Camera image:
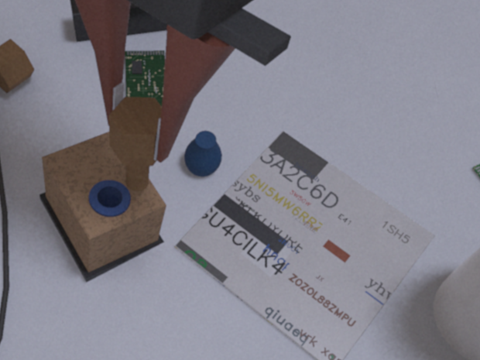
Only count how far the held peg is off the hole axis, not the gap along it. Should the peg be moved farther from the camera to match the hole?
No
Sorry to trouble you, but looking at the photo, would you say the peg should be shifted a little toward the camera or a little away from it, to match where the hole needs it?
toward
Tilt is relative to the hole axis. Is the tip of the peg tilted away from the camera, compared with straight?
No
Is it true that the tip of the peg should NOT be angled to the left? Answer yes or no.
no
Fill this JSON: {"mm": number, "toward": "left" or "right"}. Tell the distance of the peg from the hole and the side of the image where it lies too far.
{"mm": 13.5, "toward": "right"}
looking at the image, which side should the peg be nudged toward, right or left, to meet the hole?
left
